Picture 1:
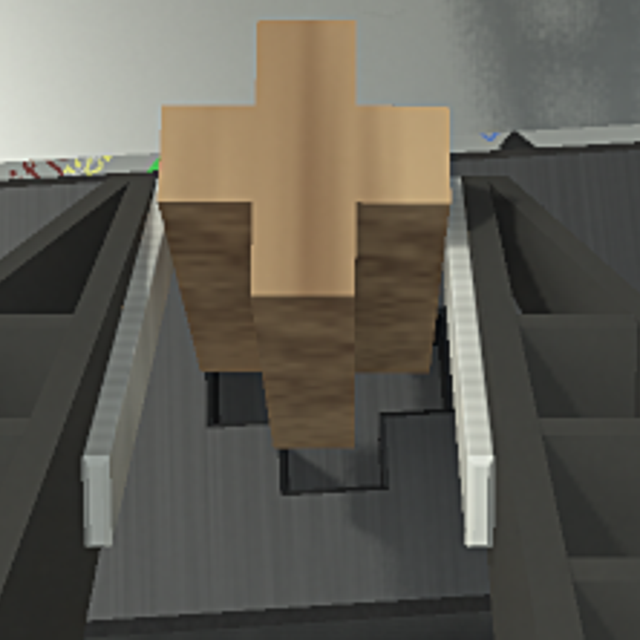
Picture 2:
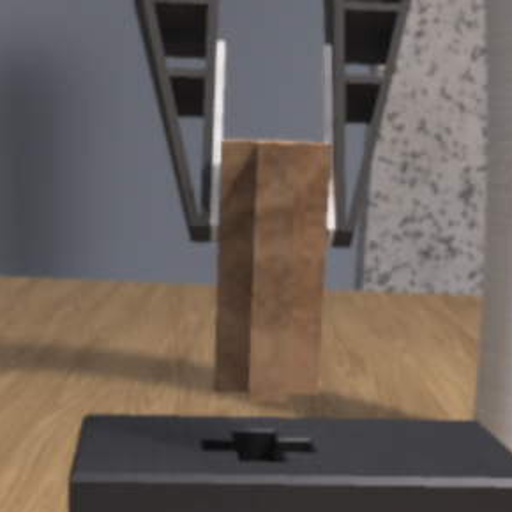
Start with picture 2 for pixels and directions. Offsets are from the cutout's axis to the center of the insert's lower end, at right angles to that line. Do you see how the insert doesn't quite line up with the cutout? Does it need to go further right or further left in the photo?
It needs to go further left.
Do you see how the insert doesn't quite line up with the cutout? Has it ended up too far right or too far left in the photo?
It's ended up too far right.
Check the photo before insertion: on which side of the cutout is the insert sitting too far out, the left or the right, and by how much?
The right, 1 mm
